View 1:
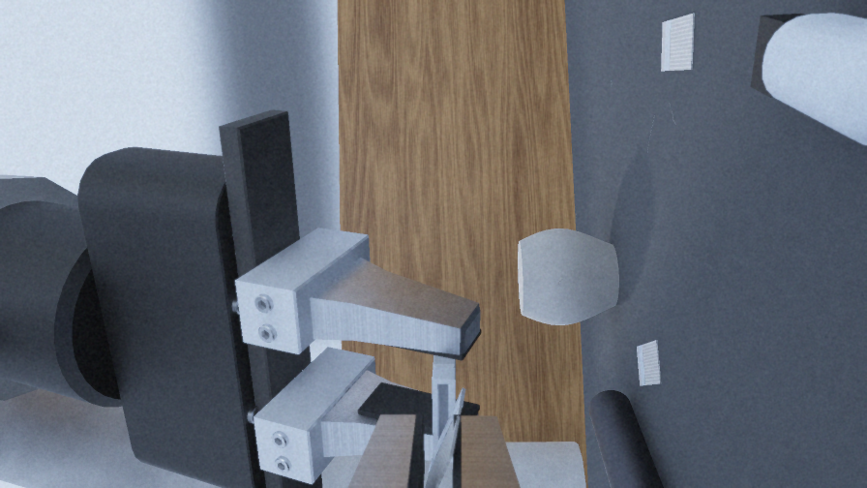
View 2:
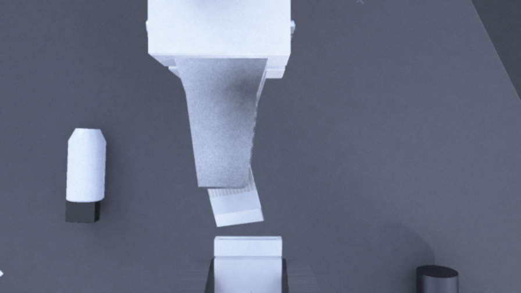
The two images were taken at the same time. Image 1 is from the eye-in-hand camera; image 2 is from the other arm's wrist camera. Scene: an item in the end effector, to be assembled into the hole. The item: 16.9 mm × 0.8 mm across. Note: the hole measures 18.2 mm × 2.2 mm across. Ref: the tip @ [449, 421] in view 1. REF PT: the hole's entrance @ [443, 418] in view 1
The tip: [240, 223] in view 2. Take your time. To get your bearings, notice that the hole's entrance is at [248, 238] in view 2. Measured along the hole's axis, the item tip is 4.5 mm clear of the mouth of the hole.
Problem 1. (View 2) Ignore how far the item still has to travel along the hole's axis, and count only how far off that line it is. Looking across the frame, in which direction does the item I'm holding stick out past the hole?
To the left.

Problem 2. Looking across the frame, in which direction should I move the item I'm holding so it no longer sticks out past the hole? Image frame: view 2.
To the right.

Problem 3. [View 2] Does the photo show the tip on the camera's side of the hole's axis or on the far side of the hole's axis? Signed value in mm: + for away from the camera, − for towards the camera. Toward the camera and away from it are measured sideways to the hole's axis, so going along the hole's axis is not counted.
1.4

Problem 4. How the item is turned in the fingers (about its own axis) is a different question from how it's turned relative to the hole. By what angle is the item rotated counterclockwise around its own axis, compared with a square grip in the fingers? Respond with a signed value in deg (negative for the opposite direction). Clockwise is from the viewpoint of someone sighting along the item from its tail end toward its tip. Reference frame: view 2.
-23

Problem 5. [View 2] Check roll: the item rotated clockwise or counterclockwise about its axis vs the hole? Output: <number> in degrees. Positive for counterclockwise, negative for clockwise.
-22

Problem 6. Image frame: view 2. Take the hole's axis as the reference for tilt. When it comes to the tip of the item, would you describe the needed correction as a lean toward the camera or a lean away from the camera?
Toward

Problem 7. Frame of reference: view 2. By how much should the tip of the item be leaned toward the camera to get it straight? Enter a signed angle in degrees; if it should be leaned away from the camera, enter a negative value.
4°

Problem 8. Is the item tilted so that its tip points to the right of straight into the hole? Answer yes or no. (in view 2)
yes

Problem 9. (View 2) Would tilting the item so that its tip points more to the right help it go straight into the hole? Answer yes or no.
no
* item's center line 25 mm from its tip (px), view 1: [437, 474]
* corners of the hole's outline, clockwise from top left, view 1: [438, 385], [448, 385], [448, 450], [439, 450]
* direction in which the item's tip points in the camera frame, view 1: [0.11, -0.14, 0.98]
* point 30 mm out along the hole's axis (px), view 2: [248, 144]
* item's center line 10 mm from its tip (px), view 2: [232, 193]
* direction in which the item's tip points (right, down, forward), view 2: [0.24, 0.97, 0.09]
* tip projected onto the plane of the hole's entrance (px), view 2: [240, 237]
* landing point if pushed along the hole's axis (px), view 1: [449, 409]

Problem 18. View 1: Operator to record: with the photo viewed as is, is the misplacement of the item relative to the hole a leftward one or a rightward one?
Rightward
